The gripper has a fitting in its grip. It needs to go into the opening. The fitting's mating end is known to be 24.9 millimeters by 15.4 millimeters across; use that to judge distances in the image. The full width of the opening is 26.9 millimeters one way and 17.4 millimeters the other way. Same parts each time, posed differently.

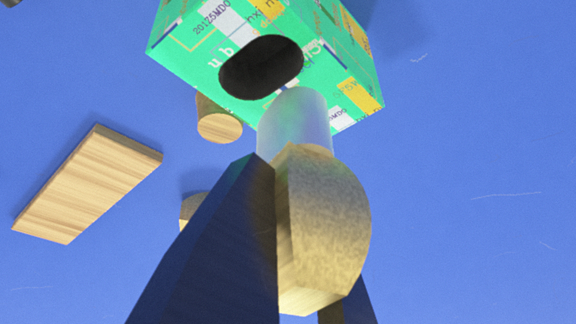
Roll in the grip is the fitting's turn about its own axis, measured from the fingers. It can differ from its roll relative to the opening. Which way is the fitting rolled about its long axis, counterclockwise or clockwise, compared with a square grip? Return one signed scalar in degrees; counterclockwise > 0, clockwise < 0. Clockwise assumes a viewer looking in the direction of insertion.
+25

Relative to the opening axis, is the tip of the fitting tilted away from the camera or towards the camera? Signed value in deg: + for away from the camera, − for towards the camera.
0

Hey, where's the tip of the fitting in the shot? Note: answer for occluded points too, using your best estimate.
(290, 115)

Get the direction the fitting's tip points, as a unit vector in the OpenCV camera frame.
[-0.02, -0.80, 0.61]

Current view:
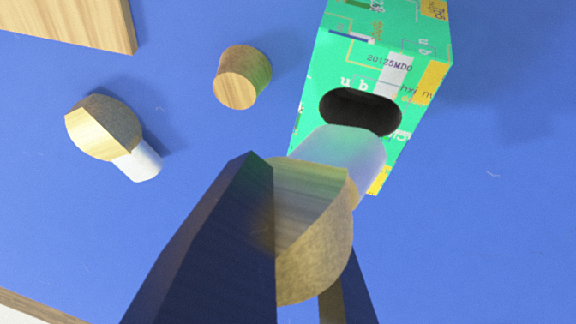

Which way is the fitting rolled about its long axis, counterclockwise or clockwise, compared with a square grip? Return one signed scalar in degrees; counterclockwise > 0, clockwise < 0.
-14

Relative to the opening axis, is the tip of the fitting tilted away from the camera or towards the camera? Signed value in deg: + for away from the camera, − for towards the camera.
+8

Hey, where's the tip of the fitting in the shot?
(347, 147)

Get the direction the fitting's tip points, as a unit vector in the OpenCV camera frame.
[0.53, -0.52, 0.66]

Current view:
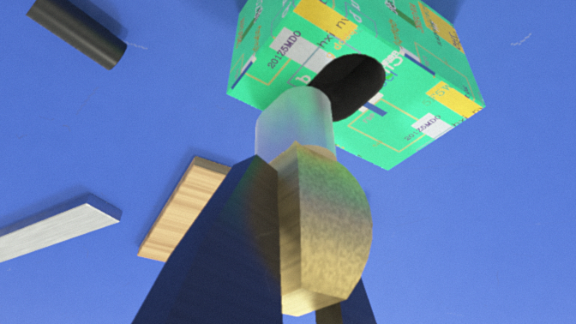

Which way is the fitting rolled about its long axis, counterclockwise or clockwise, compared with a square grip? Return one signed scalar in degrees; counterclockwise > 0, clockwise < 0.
+18

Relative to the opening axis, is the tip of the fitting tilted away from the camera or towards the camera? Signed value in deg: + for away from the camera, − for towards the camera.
-2

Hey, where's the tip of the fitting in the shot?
(291, 113)

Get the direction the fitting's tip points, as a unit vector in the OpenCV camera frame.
[-0.01, -0.81, 0.59]

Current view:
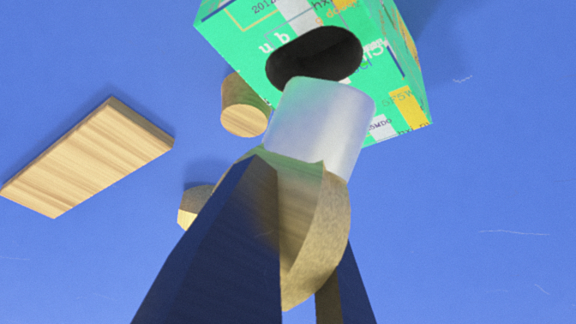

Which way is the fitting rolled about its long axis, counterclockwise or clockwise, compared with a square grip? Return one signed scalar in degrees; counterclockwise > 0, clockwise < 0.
-12

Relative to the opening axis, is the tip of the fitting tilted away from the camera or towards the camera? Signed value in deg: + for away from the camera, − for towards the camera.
-28

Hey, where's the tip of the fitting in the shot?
(331, 93)

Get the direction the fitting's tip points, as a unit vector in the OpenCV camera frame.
[0.39, -0.91, 0.14]

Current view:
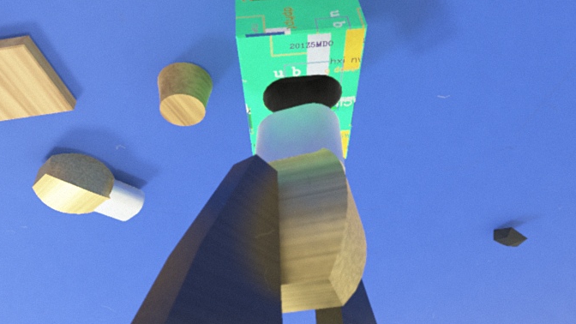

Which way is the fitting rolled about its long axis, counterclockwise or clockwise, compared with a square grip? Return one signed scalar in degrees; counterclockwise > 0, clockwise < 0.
-16

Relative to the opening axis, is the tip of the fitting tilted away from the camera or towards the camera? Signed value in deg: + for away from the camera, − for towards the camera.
+8

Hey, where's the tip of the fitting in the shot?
(297, 126)

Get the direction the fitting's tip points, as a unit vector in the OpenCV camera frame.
[0.03, -0.71, 0.70]

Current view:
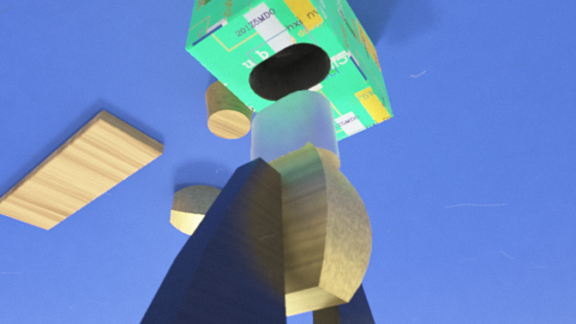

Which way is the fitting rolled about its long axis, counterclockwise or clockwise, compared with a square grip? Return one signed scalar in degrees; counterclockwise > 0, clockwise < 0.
0

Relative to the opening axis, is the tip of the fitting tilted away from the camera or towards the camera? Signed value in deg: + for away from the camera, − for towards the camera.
0

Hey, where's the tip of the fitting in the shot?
(291, 115)

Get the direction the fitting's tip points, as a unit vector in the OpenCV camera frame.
[-0.02, -0.79, 0.61]

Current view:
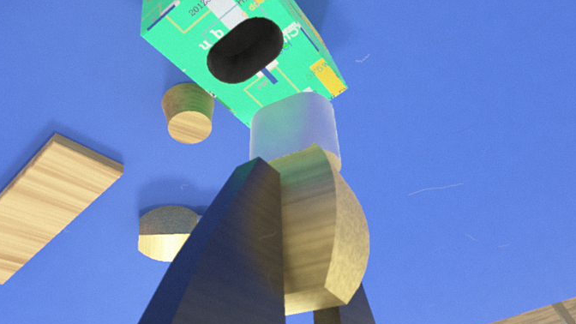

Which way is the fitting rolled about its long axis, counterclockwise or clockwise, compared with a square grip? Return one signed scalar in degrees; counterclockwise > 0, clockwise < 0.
-7

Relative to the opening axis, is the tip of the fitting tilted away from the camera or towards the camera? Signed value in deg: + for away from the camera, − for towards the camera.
-4

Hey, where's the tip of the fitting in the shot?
(291, 115)

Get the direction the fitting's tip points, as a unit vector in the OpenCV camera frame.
[-0.02, -0.79, 0.61]

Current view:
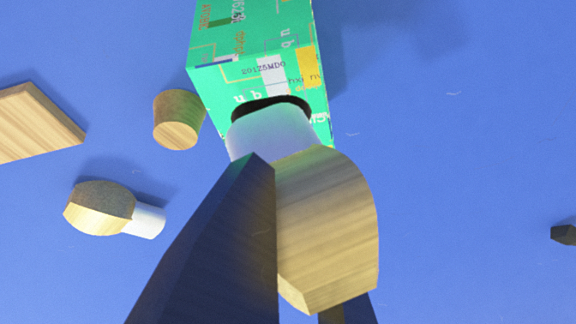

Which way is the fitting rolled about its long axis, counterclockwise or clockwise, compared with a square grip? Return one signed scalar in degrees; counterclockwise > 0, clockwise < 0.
-24

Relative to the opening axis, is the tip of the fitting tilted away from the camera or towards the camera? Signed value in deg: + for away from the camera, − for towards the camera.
+7

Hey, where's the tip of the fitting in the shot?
(264, 128)

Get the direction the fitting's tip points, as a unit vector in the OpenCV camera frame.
[-0.32, -0.67, 0.67]
